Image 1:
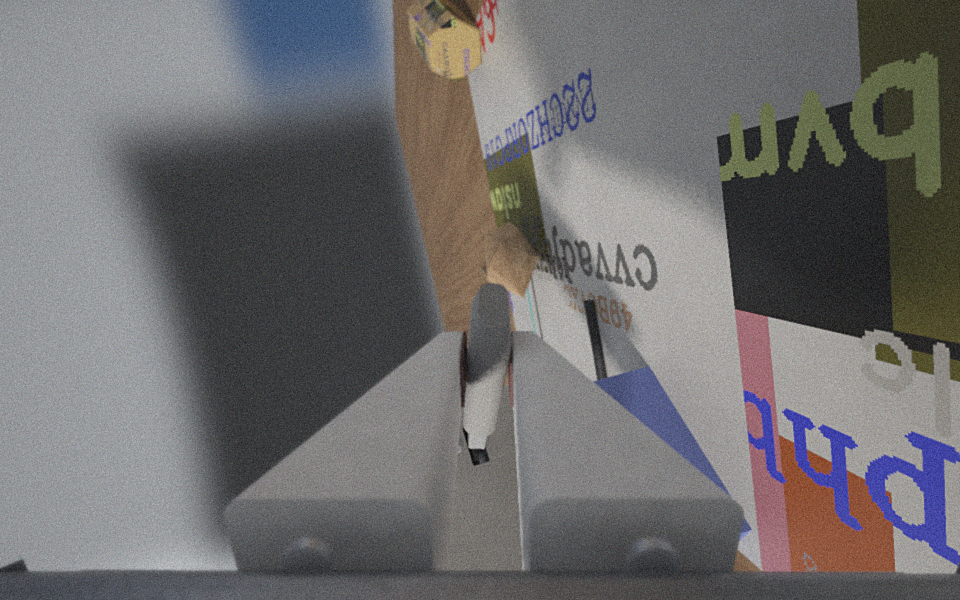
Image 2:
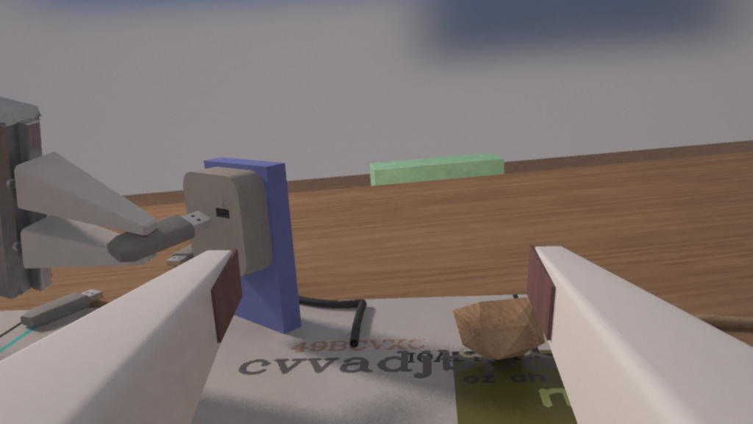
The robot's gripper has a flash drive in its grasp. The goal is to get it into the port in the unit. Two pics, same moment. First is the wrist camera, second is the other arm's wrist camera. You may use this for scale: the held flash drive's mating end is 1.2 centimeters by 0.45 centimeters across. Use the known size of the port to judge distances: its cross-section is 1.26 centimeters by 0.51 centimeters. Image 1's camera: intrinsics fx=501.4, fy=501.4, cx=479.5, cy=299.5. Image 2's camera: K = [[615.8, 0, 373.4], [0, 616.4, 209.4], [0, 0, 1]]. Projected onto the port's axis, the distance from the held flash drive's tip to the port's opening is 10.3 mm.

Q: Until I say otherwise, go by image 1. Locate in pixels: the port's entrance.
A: [475, 444]

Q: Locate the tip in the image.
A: [476, 429]

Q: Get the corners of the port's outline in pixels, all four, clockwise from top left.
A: [462, 427], [478, 423], [490, 461], [473, 466]

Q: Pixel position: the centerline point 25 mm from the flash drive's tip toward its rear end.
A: [483, 376]

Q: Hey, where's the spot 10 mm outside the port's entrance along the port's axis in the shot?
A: [474, 427]

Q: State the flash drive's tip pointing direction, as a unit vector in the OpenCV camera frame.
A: [-0.07, 0.69, 0.72]

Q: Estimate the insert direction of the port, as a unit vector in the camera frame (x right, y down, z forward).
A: [0.03, 0.67, 0.74]

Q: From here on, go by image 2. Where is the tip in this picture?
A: [205, 218]

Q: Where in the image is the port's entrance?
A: [222, 213]

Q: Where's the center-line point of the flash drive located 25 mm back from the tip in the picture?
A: [162, 234]

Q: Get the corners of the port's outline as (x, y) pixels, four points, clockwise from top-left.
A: [215, 207], [228, 209], [229, 219], [216, 216]

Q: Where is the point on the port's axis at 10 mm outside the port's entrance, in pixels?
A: [206, 217]

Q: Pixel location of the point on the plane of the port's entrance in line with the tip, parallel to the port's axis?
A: [222, 213]

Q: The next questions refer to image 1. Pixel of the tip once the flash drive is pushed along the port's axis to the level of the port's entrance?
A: [477, 445]

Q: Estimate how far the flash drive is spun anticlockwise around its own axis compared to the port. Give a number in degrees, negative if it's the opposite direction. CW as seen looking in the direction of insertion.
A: -17

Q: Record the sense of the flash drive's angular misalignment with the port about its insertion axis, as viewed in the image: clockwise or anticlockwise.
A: clockwise

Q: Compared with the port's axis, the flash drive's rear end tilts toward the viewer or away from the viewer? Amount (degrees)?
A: Away, 1°

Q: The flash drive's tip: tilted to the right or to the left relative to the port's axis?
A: Left

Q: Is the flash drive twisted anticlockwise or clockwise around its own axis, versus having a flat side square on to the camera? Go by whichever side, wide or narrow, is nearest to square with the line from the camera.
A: Anticlockwise

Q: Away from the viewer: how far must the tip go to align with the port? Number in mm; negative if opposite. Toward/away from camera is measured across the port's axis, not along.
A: 0.6

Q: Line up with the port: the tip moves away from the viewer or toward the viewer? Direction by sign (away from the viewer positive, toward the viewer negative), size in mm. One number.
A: 0.6
